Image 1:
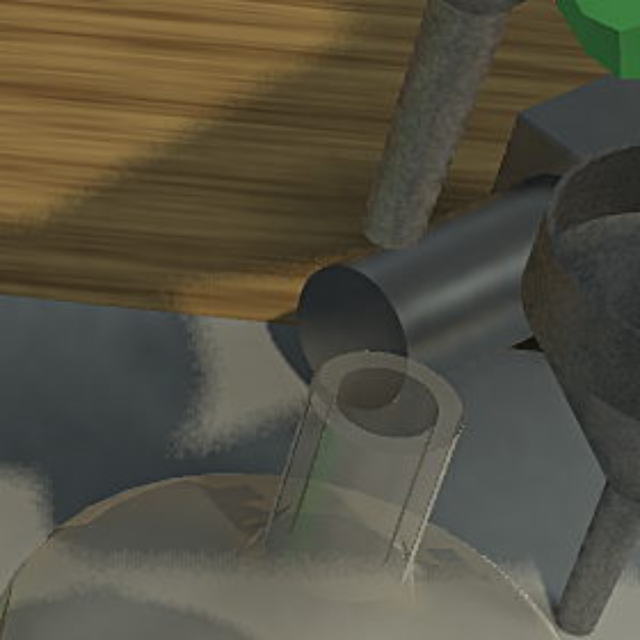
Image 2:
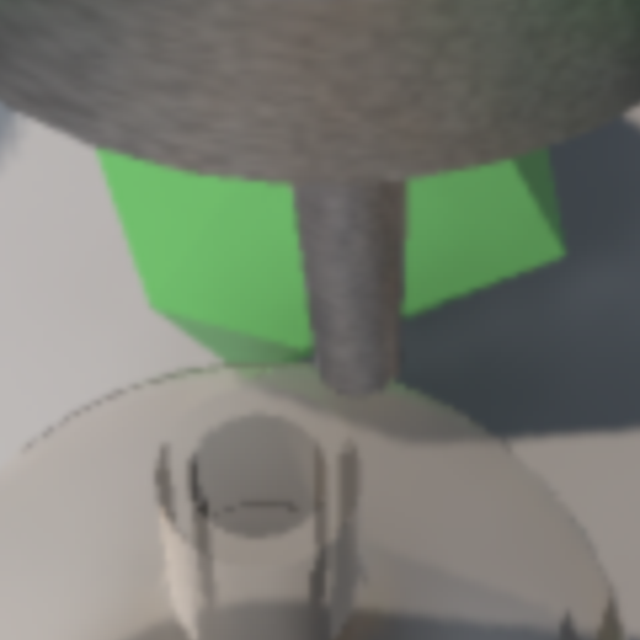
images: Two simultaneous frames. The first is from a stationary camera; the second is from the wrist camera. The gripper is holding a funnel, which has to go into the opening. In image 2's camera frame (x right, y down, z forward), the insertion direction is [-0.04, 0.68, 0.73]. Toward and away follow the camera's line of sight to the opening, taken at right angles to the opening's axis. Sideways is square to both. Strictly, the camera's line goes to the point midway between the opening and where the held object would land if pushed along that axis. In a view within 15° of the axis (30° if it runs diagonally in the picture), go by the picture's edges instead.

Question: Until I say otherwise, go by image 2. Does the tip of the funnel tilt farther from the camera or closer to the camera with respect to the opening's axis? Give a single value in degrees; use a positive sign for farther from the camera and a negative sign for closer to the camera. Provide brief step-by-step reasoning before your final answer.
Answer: Tip at [358, 359]
30 mm back along its center line: [344, 44]
If it were straight, that would be at [371, 46]
The difference has a component of 1.3 px farther from the camera
At about 16.73 px/mm, that's 1.3 / 16.73 = 0.1 mm
Its top leans asin(0.1 / 30) = 0° that way
Answer: 0
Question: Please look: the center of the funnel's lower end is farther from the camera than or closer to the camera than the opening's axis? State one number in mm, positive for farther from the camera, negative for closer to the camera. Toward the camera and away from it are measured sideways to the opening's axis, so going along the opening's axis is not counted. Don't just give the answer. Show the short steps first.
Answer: Image 2: tip at [358, 359], opening at [258, 475]
Image 1: tip at [391, 229], opening at [386, 402]
Let g be the gap along the axis, d the offset away from image 2's camera, and s the offset to the right in image 2
s ≈ 6.1 mm
In image 2 it looks 6.6 mm out along the axis: 0.44 g + 0.9 d - 0.05 s = 6.6
In image 1 it looks 13.6 mm out along the axis: 0.78 g - 0.35 d + 0.52 s = 13.6
Solving: g = 13.8 mm, d = 0.9 mm
Answer: +0.9
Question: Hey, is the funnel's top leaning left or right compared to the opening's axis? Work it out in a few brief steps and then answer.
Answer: Tip at [358, 359]
30 mm back along its center line: [344, 44]
If it were straight, that would be at [371, 46]
The difference has a component of 27.5 px left
At about 21.23 px/mm, that's 27.5 / 21.23 = 1.3 mm
Its top leans asin(1.3 / 30) = 2° that way, so its tip points right
Answer: left
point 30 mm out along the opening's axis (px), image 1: [484, 110]
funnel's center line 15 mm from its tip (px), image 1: [442, 82]
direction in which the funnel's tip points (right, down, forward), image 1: [-0.08, 0.64, 0.76]
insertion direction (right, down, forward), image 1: [-0.08, 0.67, 0.74]
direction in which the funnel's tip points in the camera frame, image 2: [0.00, 0.69, 0.73]
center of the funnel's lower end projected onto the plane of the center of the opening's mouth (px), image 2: [353, 463]
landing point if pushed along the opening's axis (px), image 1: [351, 356]
